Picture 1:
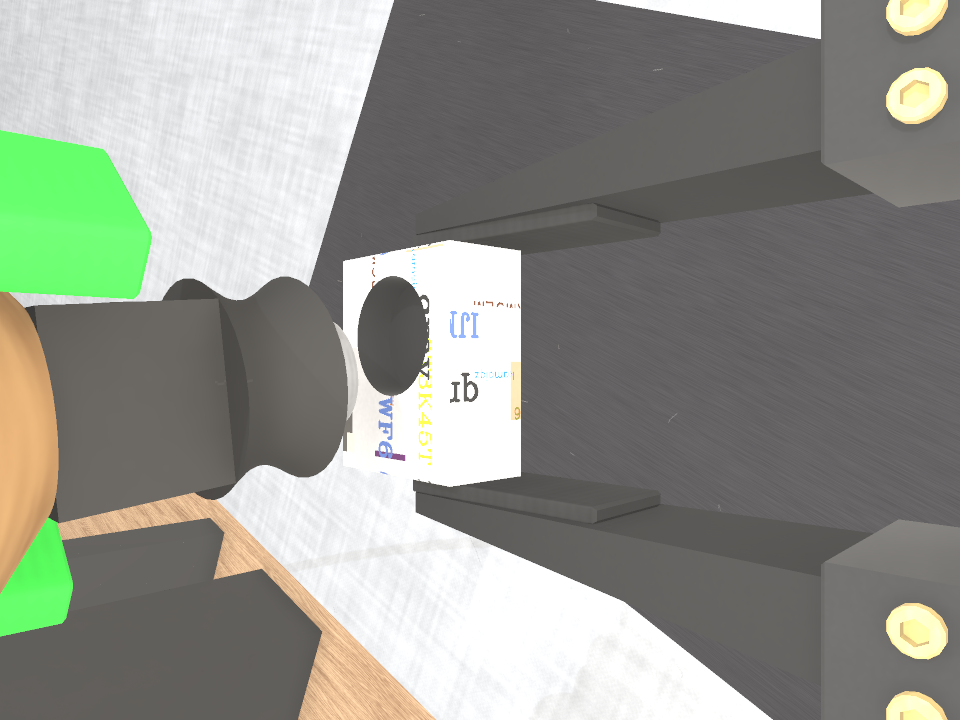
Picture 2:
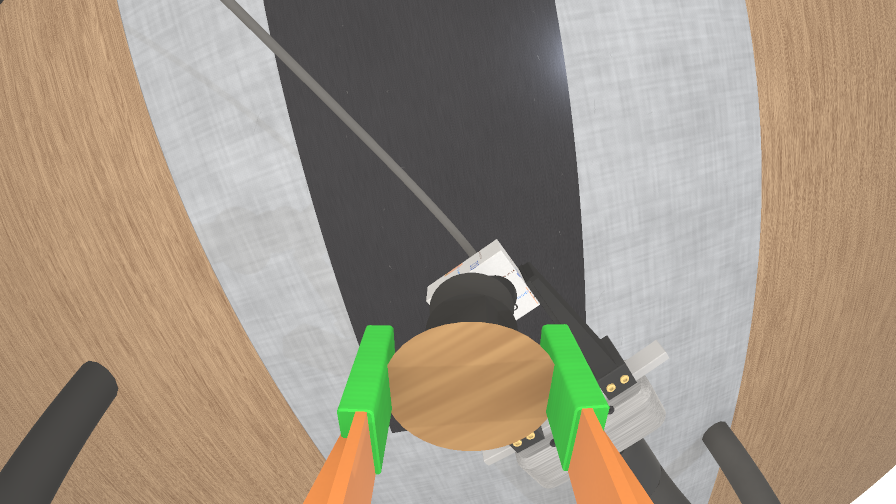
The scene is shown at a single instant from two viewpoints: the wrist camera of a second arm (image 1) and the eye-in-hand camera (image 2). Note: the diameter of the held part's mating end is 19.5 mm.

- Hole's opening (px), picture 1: (390, 336)
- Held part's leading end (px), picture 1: (325, 373)
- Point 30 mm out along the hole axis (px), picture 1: (214, 330)
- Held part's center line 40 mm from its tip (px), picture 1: (62, 406)
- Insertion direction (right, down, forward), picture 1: [0.74, 0.00, 0.67]
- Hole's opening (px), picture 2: (493, 297)
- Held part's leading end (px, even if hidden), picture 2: (471, 301)
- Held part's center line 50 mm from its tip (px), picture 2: (471, 385)
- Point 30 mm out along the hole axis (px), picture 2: (501, 332)
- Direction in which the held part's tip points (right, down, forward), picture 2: [0.05, -0.40, 0.91]
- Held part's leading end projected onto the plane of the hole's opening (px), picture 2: (470, 293)
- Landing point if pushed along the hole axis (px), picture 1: (366, 372)

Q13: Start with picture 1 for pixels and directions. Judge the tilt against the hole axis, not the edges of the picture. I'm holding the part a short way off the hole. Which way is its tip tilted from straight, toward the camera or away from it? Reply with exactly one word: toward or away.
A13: away

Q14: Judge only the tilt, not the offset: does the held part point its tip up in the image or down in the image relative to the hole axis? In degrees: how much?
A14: Up, 6°

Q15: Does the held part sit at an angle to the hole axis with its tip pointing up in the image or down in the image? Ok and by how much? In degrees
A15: Up, 6°

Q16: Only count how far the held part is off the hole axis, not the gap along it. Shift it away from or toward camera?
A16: Toward

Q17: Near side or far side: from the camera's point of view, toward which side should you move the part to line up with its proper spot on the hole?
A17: Near side
